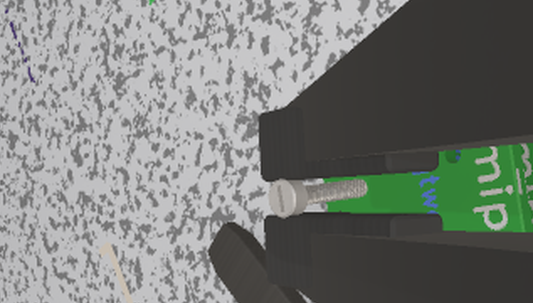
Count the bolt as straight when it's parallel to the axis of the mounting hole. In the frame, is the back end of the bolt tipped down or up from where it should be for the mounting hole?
down
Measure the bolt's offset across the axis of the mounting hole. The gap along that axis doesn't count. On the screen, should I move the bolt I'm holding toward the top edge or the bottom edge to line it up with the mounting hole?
top
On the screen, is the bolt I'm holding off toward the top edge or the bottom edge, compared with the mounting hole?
bottom
